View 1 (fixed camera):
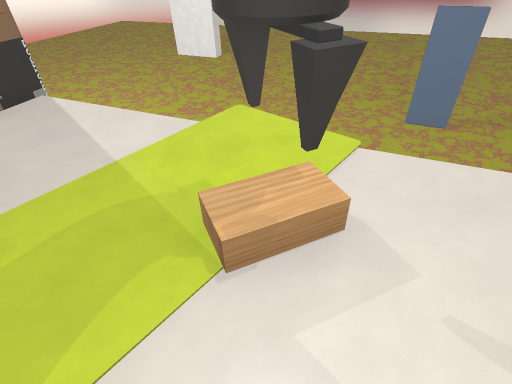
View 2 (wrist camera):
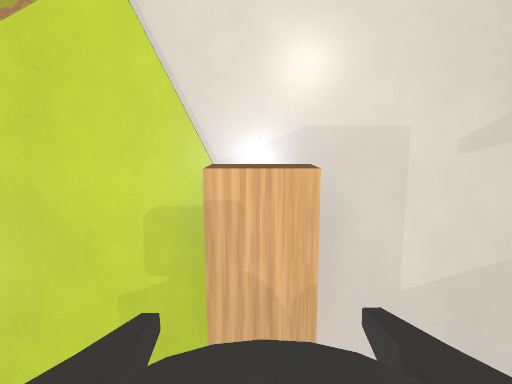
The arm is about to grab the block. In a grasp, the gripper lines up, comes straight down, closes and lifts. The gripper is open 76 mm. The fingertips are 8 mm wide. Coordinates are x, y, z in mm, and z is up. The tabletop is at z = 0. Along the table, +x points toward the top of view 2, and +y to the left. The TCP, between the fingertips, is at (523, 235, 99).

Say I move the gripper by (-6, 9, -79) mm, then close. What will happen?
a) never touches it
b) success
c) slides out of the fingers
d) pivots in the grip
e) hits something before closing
e

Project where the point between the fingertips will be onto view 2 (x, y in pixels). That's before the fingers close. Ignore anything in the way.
(245, 260)

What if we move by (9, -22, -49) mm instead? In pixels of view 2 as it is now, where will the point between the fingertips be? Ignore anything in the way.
(301, 251)

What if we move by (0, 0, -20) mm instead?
(260, 294)

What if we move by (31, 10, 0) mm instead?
(233, 238)

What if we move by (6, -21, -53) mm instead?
(299, 255)

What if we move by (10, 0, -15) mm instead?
(260, 277)

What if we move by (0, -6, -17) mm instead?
(274, 297)

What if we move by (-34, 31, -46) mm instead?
(201, 333)
